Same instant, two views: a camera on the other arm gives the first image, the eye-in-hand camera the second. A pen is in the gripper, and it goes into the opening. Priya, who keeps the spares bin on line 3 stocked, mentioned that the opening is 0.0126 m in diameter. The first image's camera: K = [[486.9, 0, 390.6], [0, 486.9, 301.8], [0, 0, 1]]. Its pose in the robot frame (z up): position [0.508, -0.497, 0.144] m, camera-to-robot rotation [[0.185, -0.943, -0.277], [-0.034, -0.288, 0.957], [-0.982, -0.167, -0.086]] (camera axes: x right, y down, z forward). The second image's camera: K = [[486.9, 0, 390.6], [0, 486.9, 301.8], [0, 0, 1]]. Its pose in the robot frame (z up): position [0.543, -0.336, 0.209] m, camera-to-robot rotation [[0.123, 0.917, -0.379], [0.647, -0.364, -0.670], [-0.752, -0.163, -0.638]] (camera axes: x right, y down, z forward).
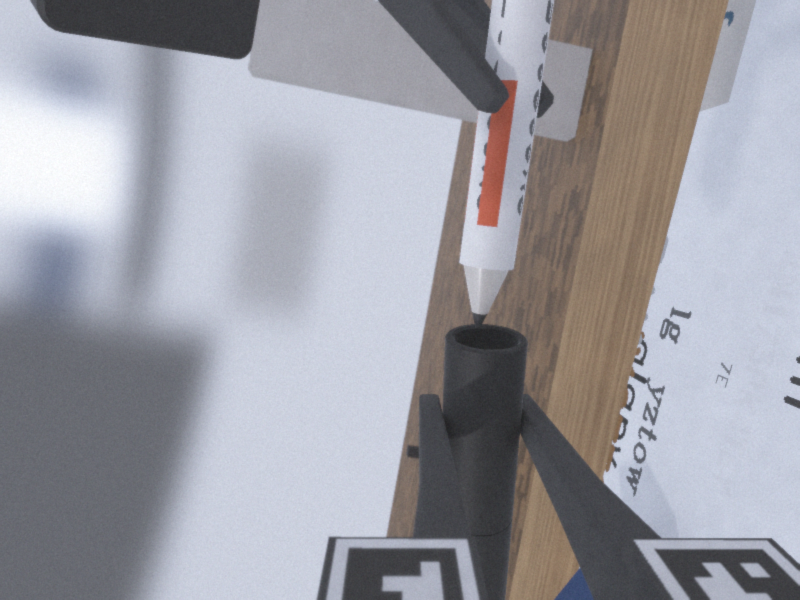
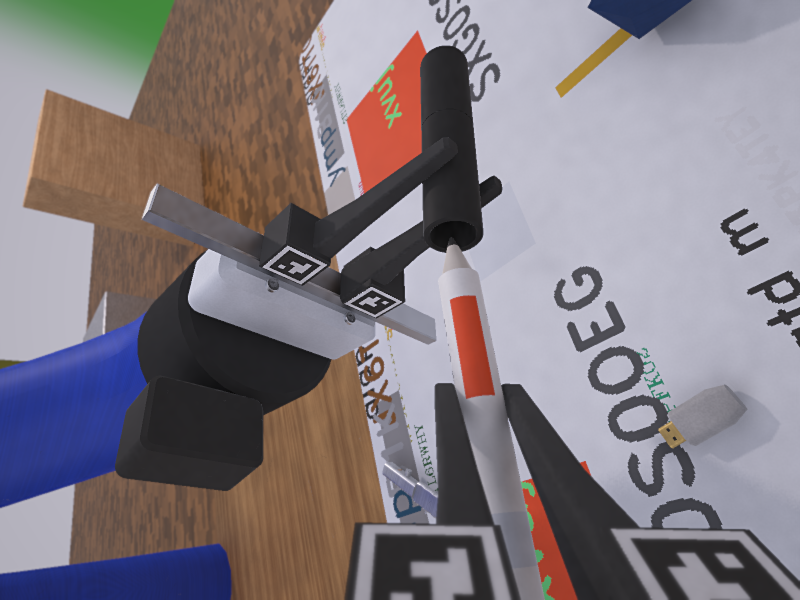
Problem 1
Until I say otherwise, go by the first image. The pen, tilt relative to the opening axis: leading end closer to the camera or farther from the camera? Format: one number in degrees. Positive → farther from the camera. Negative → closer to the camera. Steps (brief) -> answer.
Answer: If it were straight, the pen would be seen about 71° from end-on
It's seen about 75° from end-on
Its back end leans 75 - 71 = 4° farther from the camera, so its leading end points closer to the camera
Answer: -4

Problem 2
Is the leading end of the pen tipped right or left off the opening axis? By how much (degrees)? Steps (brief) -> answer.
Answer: Leading end at (477, 327)
50 mm back along its center line: (515, 54)
If it were straight, that would be at (493, 48)
The difference has a component of 22.8 px right
At about 5.96 px/mm, that's 22.8 / 5.96 = 3.8 mm
Its back end leans asin(3.8 / 50) = 4° that way, so its leading end points left
Answer: left, 4 degrees

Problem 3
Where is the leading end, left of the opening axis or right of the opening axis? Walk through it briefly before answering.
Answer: Leading end at (477, 327), opening at (486, 336)
Gap along the axis ≈ 1.7 mm
Pushed straight in, it lands at (477, 335)
Its miss has a component of 8.9 px left
Scale that way ≈ 5.11 px/mm
Offset = 8.9 / 5.11 = 1.7 mm
Answer: left

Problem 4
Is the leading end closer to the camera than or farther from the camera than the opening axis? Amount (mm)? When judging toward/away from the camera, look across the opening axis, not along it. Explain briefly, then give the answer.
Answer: The first image: leading end at (477, 327), opening at (486, 336)
The second image: leading end at (451, 238), opening at (453, 236)
Let g be the gap along the axis, d the offset away from the first image's camera, and s the offset to the right in the first image
s ≈ -1.7 mm
In the first image it looks 1.7 mm out along the axis: 0.94 g + 0.35 d = 1.7
In the second image it looks -0.6 mm across the axis (right is positive): 0.88 d + 0.47 s = -0.6
Solving: g = 1.7 mm, d = 0.2 mm
Answer: farther, 0.2 mm
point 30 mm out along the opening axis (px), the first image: (495, 181)
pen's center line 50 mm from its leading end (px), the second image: (484, 426)
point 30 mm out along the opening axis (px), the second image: (459, 337)
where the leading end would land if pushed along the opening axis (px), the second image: (450, 233)
